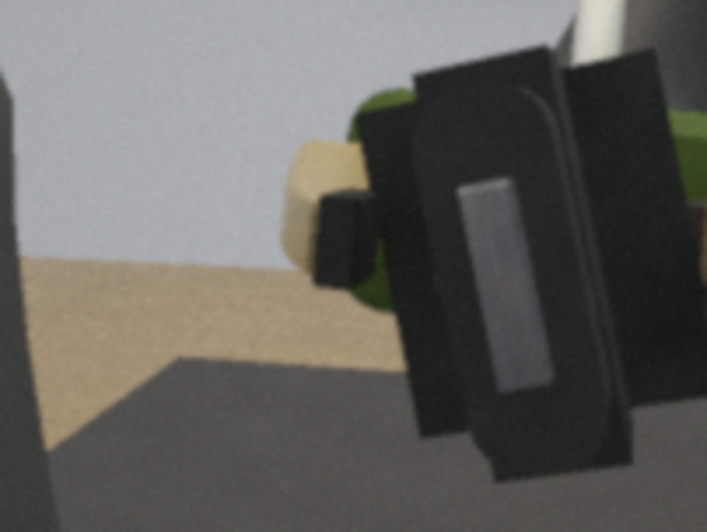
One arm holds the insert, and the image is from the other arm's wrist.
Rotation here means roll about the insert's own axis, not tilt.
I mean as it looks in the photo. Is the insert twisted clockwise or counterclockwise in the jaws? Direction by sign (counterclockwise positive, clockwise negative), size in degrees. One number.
17
